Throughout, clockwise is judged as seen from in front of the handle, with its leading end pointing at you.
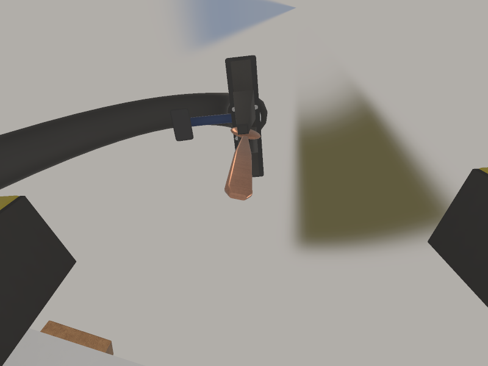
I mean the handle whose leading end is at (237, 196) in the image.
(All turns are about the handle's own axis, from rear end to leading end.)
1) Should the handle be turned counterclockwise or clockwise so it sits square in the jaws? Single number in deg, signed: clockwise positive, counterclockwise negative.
-17
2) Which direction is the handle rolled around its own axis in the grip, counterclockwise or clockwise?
Clockwise
